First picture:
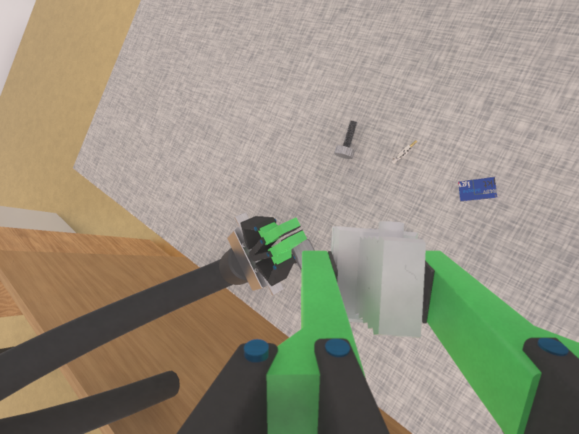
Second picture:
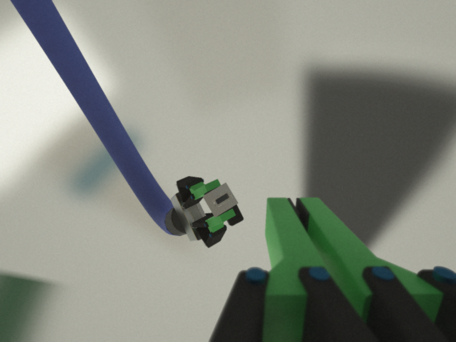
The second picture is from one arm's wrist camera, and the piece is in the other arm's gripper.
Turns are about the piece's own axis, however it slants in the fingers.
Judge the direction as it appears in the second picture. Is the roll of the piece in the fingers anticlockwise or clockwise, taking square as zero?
Anticlockwise
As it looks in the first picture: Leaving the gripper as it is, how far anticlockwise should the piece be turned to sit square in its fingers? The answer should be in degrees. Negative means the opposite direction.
4
